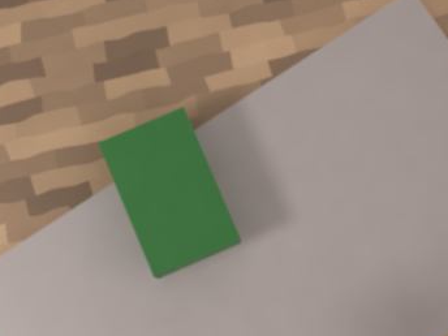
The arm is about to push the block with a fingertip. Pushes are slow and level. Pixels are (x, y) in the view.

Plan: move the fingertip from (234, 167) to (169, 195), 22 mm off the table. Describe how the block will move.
It slides along with almost no turn.

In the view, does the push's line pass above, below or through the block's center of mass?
Through it

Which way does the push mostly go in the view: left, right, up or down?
left
